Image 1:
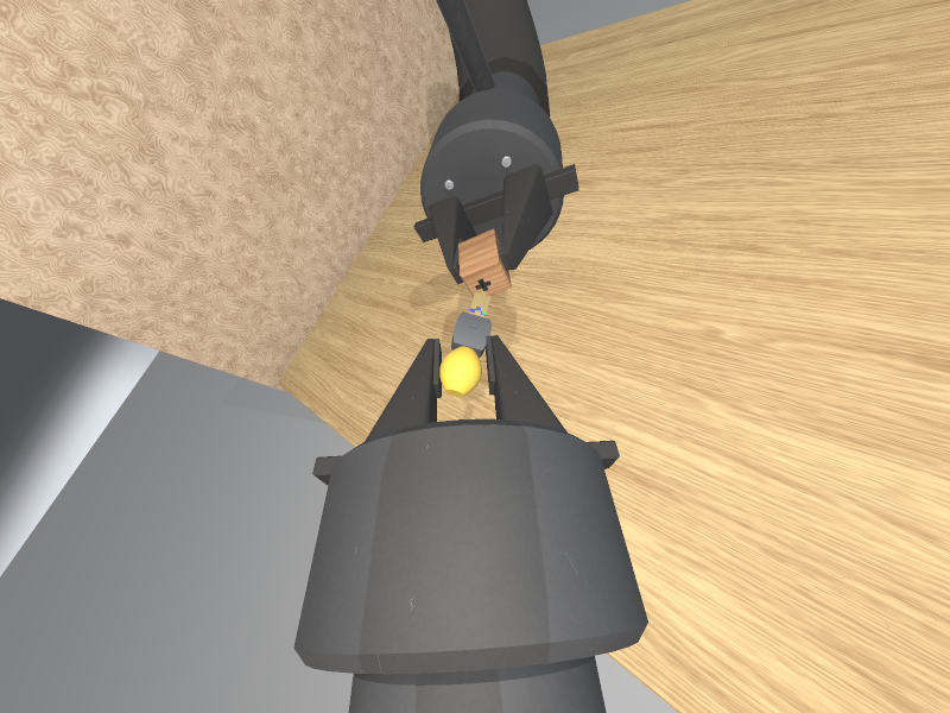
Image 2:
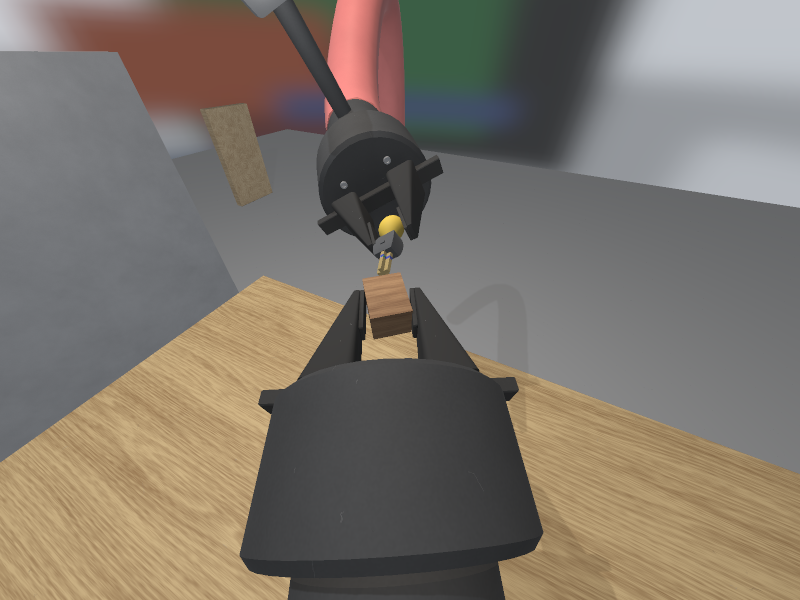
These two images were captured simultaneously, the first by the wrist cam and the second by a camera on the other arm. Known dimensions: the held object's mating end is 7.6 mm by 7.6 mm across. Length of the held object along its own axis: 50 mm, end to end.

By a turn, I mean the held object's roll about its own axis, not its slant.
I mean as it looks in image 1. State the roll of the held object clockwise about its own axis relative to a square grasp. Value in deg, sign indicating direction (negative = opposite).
9.5

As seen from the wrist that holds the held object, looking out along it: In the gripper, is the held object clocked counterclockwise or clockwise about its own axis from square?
Clockwise

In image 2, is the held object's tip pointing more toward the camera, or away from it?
Toward
